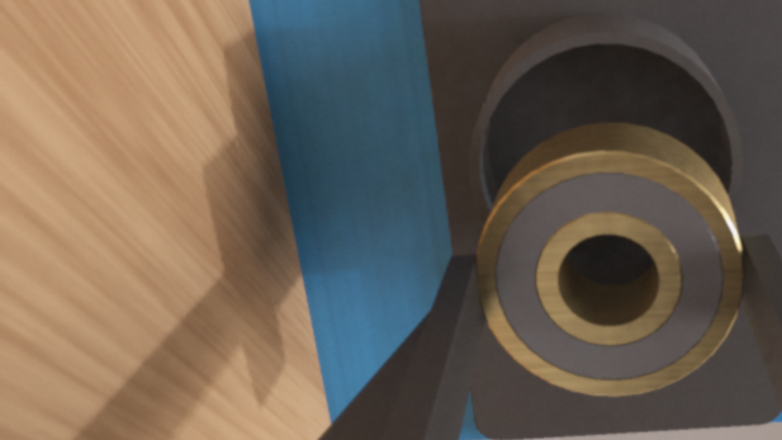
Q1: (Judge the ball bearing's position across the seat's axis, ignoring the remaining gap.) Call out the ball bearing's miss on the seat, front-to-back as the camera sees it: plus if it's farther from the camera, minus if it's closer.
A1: +11 mm
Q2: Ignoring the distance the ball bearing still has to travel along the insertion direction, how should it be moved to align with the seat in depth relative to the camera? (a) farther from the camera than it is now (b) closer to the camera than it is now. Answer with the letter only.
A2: b
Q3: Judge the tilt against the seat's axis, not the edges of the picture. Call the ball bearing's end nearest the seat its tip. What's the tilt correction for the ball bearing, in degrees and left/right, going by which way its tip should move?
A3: 3.6° left
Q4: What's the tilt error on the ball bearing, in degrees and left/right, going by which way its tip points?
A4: 3.6° right
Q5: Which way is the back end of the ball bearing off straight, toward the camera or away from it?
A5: Away from the camera, by 1.7°.
